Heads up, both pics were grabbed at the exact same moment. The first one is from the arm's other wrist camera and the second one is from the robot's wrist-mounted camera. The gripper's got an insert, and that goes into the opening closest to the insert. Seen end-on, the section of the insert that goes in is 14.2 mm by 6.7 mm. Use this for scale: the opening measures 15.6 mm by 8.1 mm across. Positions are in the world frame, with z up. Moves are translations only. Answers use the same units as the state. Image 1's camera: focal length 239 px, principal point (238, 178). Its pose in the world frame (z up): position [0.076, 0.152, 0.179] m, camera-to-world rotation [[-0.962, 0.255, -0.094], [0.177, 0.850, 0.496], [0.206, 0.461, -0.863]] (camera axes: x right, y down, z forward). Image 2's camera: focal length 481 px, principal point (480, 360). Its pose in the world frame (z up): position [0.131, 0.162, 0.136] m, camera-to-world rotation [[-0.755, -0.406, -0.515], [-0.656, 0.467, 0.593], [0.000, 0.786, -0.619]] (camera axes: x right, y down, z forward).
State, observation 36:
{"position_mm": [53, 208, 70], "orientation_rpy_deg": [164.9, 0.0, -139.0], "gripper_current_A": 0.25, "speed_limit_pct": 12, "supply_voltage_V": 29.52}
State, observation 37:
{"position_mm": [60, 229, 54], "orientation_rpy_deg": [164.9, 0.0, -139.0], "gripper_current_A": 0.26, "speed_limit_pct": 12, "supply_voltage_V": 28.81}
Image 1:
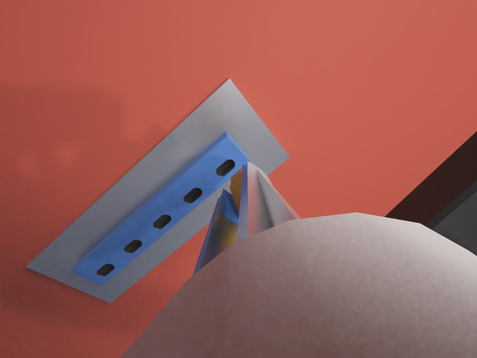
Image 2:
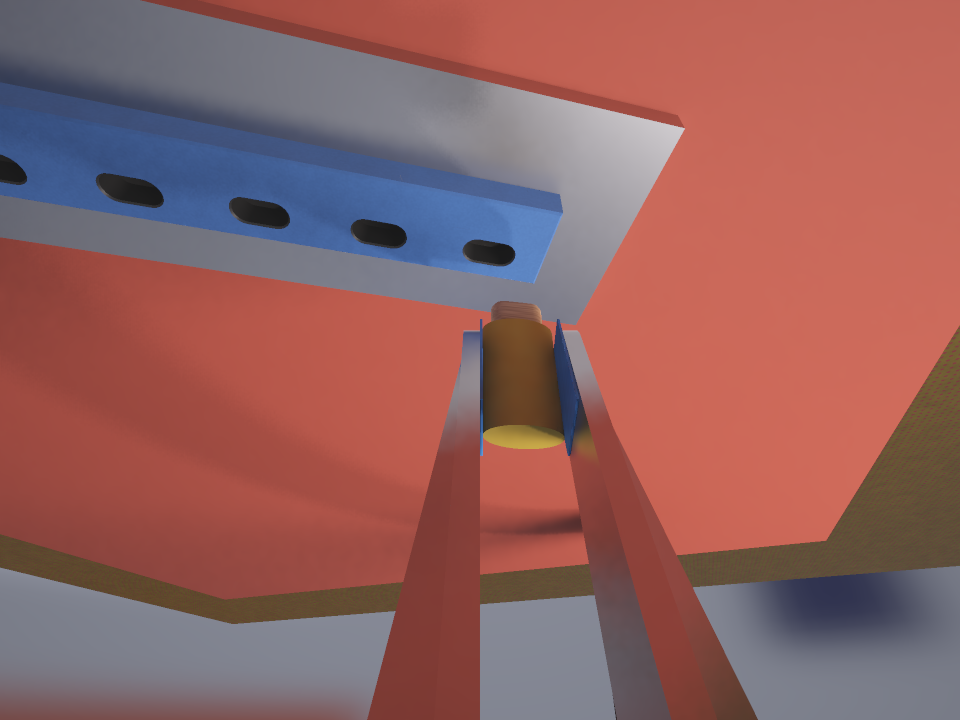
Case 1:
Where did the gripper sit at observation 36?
[53, 208, 70]
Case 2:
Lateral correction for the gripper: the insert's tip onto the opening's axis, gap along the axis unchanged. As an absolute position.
[66, 233, 54]
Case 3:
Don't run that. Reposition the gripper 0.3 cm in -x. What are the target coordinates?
[57, 229, 54]
